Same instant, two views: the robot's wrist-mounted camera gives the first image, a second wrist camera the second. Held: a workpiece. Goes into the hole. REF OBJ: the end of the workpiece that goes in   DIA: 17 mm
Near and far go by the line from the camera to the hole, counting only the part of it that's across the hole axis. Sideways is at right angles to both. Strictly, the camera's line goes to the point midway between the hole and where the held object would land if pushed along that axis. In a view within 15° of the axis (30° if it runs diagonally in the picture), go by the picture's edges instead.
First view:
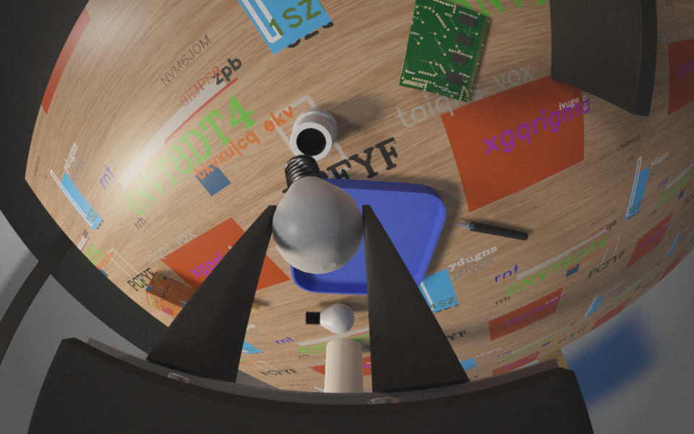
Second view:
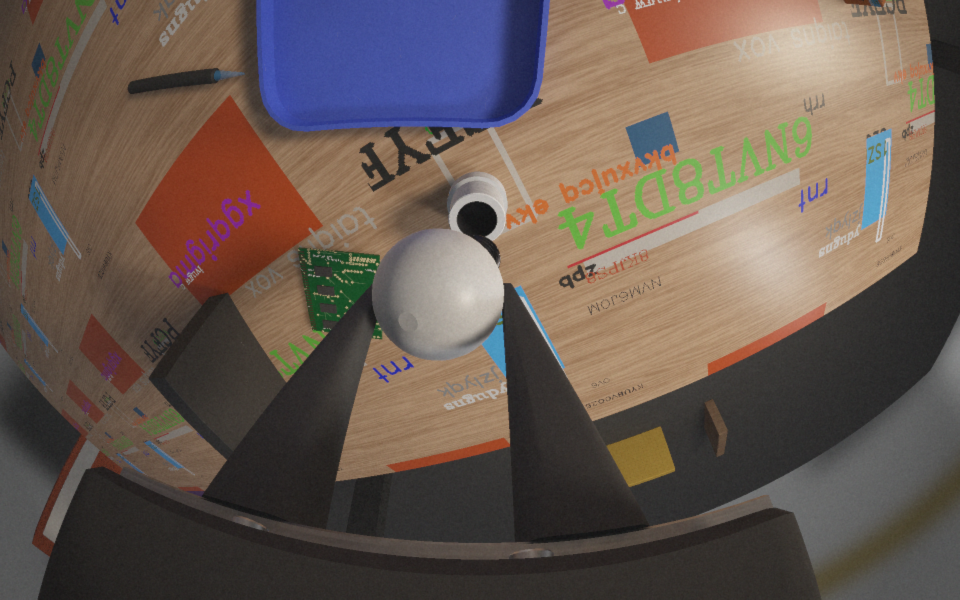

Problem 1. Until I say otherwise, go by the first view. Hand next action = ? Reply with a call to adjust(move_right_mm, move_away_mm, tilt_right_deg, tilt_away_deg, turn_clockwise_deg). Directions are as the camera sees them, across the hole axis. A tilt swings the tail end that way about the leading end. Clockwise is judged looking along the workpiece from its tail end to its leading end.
adjust(0.8, -0.7, -21, -7, 0)
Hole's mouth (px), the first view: (311, 142)
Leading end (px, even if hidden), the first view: (300, 167)
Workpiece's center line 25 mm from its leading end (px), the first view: (311, 203)
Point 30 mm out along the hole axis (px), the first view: (303, 163)
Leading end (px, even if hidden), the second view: (479, 256)
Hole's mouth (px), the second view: (477, 220)
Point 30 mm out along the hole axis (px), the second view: (476, 253)
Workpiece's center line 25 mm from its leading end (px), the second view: (454, 278)
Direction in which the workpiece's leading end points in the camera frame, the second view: [0.29, -0.37, 0.88]
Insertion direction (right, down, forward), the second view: [0.00, -0.60, 0.80]
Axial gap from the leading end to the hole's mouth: 33 mm
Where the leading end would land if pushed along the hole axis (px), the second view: (479, 219)
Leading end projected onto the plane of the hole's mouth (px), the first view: (309, 142)
